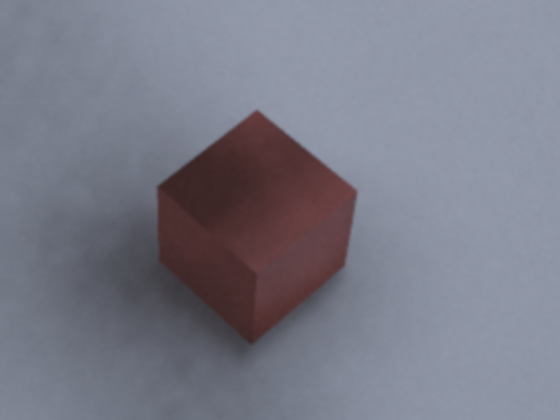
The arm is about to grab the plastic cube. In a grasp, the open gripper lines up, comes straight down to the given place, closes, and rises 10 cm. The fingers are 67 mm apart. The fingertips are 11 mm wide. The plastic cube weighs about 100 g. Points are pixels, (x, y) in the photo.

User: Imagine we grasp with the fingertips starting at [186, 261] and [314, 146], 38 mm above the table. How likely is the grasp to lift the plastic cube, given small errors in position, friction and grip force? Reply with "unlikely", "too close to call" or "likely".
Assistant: likely
